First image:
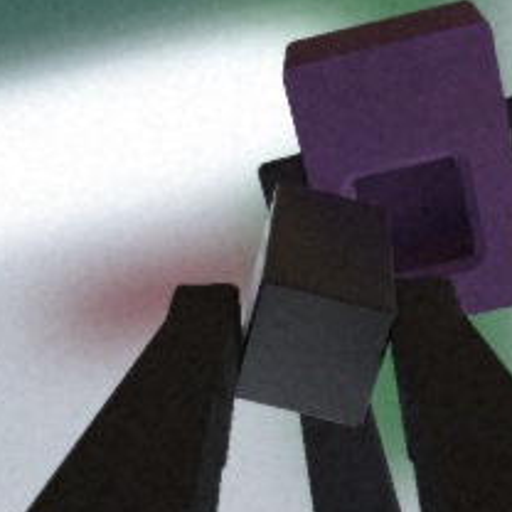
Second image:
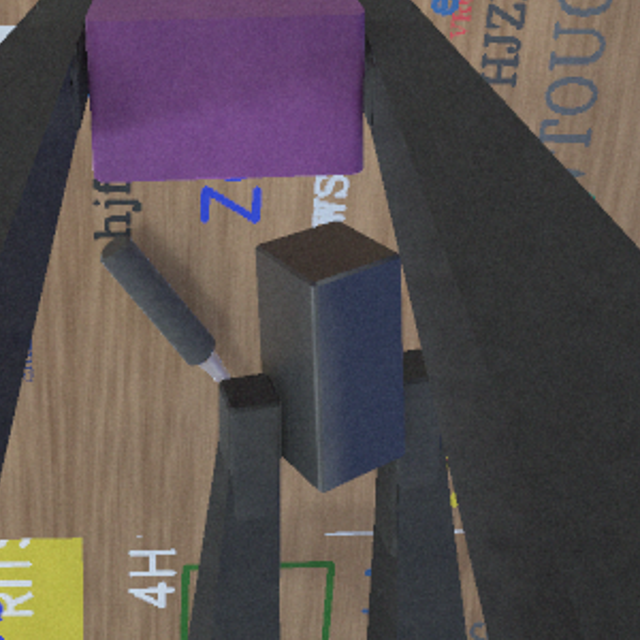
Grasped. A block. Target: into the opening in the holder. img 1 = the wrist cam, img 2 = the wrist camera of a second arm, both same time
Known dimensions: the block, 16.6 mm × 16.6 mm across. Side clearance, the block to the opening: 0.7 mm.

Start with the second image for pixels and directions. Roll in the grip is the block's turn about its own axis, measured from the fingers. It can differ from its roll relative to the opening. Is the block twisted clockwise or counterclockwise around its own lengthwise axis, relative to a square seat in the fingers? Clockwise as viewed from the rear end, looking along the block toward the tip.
Clockwise

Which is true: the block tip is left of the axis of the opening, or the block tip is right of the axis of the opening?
Right

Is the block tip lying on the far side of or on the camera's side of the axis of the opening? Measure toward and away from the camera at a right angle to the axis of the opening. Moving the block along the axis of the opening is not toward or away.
Far side

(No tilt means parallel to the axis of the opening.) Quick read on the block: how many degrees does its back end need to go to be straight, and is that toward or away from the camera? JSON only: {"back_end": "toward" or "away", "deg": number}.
{"back_end": "away", "deg": 2}

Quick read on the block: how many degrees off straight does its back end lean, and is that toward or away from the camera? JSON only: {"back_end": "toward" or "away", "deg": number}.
{"back_end": "toward", "deg": 2}

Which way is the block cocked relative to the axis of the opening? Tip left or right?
Left

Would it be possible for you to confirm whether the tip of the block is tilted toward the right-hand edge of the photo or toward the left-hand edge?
It is tilted toward the left-hand edge.

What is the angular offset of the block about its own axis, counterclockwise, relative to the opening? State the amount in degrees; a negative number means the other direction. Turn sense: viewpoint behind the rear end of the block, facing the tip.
-29

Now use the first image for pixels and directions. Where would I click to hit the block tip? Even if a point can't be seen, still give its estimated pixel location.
(319, 245)

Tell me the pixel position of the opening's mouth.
(414, 221)

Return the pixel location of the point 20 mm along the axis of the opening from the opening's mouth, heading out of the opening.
(424, 265)

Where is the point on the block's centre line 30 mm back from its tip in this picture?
(313, 339)

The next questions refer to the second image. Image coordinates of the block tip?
(326, 249)

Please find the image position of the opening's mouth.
(234, 125)

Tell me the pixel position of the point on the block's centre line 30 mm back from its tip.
(332, 423)

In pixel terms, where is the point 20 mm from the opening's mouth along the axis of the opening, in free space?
(236, 255)

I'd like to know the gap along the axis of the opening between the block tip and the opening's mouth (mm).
24 mm

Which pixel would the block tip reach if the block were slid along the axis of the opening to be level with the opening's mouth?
(326, 103)

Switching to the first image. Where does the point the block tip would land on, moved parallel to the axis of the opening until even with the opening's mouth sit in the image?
(319, 195)
